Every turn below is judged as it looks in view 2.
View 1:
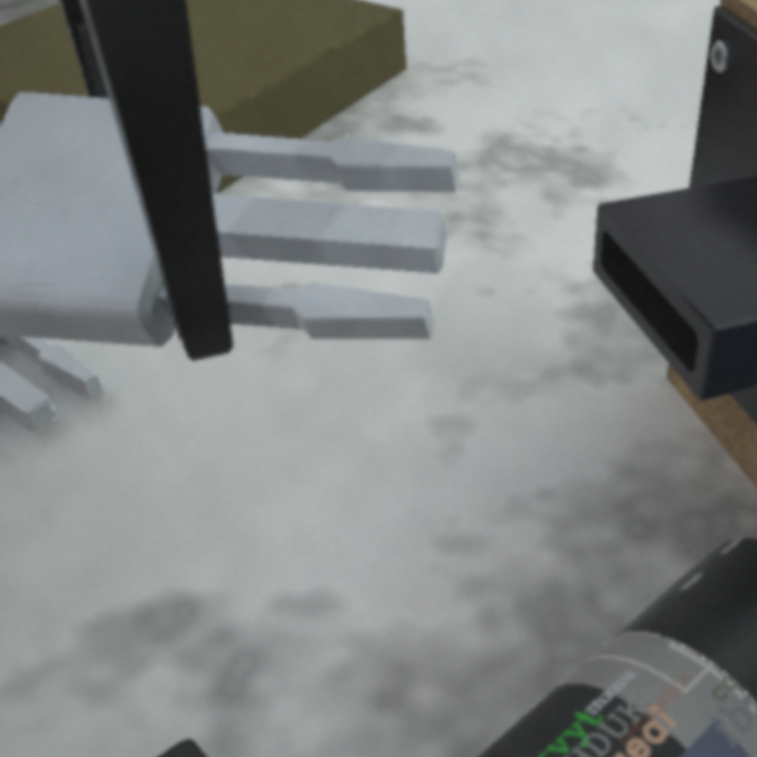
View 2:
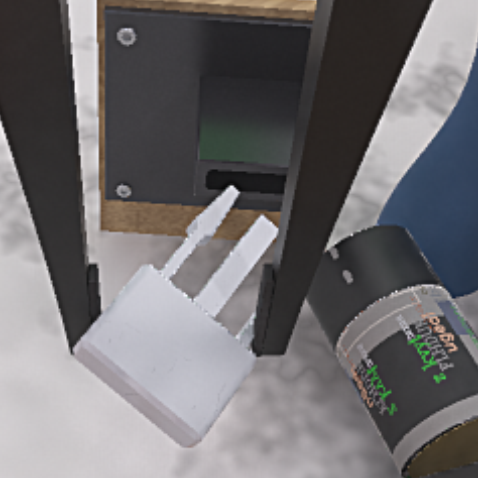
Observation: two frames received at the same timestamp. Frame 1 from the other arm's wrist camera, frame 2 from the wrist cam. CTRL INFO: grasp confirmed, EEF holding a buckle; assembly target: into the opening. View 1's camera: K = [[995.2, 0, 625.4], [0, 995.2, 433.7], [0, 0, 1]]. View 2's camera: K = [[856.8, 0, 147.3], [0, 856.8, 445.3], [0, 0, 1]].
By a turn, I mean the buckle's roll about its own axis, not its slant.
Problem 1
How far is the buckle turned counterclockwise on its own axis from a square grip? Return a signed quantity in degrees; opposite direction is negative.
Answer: -25
